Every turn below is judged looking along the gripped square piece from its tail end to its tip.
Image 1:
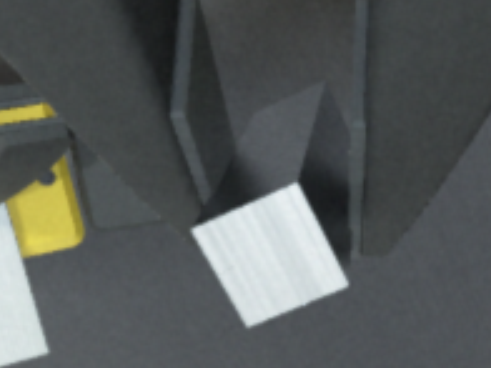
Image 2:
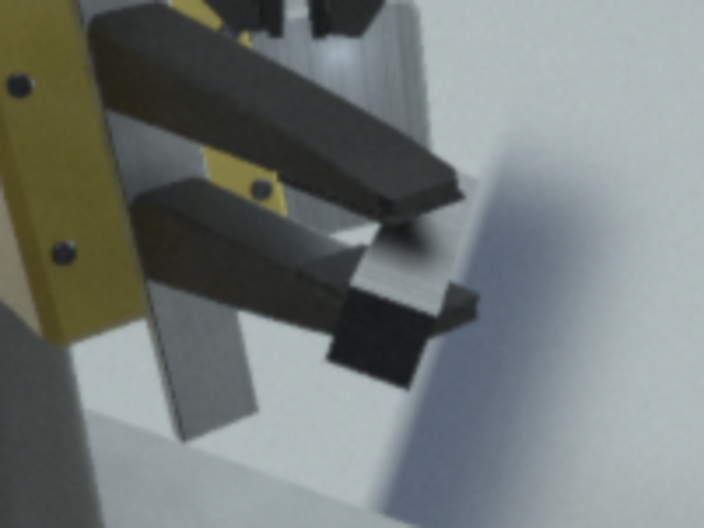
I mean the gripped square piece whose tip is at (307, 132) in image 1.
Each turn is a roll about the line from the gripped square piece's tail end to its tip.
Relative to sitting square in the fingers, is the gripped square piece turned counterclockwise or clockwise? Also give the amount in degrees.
26.9° counterclockwise
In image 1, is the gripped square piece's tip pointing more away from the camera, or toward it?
Away
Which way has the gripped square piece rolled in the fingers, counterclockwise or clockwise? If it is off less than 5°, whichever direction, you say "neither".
Counterclockwise
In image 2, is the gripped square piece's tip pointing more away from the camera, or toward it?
Toward
